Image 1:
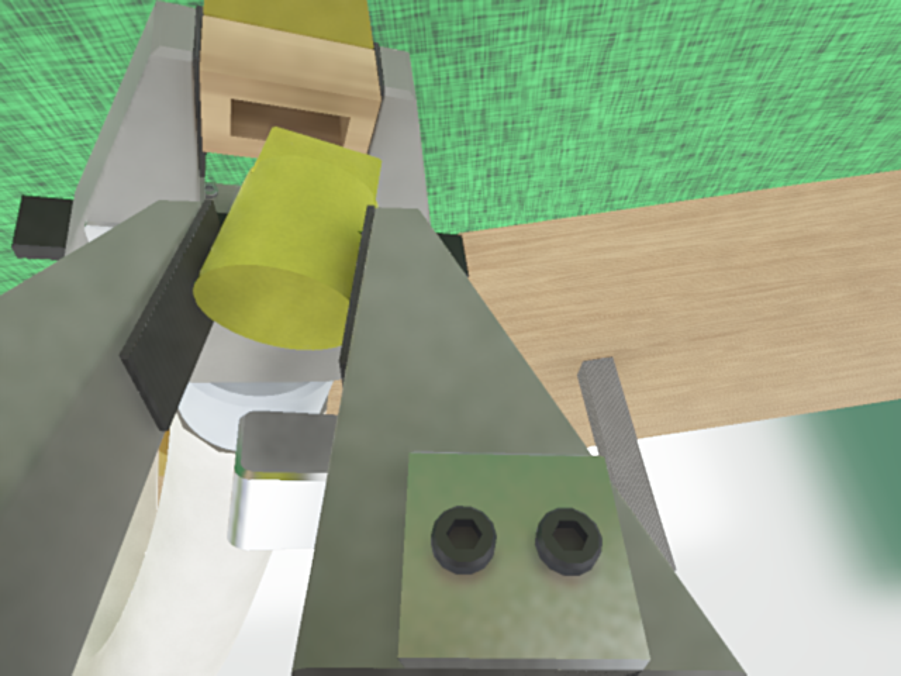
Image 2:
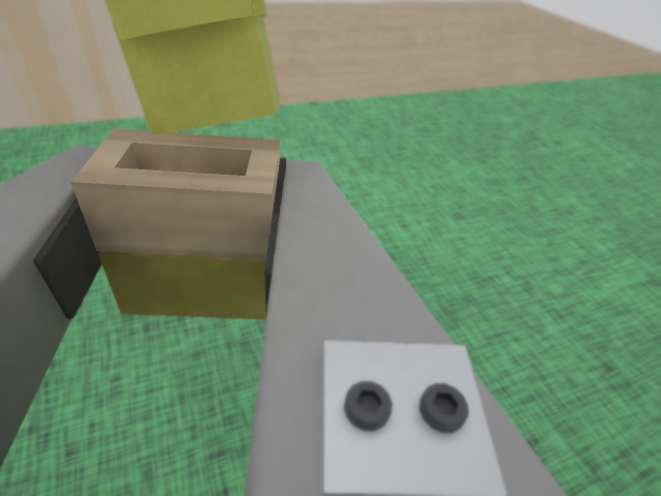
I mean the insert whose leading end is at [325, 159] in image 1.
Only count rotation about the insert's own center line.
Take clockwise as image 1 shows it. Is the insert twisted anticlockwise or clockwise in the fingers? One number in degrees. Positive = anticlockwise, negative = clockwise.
-16

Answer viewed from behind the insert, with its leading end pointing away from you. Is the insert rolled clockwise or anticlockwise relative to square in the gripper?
clockwise

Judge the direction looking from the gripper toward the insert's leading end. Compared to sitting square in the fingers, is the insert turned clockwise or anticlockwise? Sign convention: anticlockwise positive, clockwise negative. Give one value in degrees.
-16
